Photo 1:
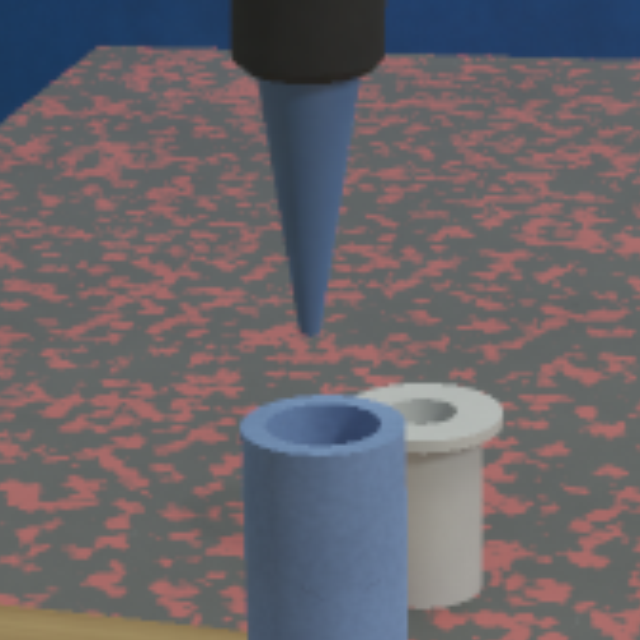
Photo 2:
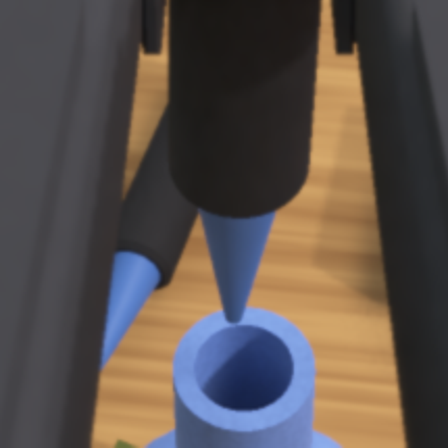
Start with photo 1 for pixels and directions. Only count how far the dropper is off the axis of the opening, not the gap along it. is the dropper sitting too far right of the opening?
no
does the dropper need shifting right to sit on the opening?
yes
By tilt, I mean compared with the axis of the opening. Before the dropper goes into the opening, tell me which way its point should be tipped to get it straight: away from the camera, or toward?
Toward
